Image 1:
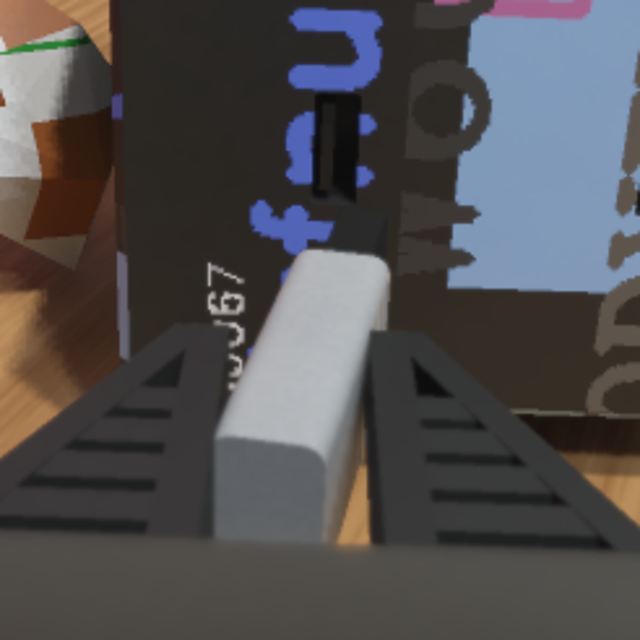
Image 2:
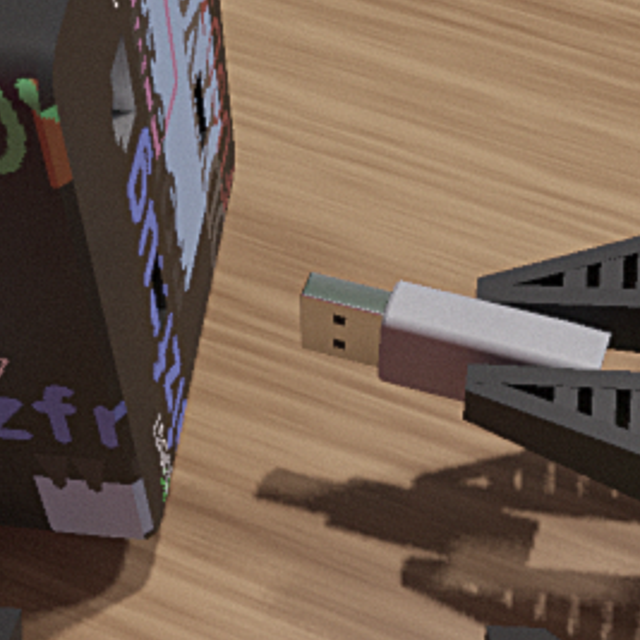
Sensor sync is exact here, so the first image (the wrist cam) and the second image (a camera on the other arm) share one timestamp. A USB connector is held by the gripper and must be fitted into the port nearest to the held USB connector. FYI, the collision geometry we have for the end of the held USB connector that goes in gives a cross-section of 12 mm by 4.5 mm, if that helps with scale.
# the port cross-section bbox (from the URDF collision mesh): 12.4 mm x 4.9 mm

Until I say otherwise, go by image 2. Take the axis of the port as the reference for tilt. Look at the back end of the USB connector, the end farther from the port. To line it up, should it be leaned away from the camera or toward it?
Away
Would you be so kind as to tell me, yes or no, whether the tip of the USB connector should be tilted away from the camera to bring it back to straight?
No
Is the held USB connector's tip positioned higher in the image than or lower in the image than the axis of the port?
lower
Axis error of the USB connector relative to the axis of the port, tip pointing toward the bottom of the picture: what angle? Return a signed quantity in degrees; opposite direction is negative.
-9
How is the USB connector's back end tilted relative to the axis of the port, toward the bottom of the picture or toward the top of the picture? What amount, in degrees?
down, 9 degrees
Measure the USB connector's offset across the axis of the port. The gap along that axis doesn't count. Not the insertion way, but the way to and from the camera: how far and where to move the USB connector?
4.9 mm closer to the camera
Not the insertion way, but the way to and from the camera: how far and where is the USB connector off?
4.9 mm too far from the camera
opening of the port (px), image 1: (335,150)
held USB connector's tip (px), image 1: (361,265)
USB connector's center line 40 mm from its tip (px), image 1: (271,509)
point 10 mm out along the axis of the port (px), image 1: (336,183)
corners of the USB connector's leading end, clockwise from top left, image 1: (340,205), (388,210), (381,324), (335,318)
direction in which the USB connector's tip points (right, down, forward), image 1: [0.19, -0.48, 0.86]
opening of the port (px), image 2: (159,293)
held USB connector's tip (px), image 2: (305,310)
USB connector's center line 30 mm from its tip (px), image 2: (511,362)
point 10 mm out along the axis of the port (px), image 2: (229,298)
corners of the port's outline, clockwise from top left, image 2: (157,249), (167,308), (161,335), (150,276)
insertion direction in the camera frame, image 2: [-0.99, -0.10, 0.12]
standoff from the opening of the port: 20.2 mm
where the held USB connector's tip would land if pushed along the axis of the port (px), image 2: (165,299)
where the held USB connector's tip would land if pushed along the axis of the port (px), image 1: (357,188)
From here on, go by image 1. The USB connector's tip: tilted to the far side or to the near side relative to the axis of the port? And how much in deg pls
near side, 1 degree
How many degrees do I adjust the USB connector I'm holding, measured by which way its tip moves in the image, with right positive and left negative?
-10°
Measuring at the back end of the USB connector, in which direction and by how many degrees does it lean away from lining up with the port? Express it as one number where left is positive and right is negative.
+10°
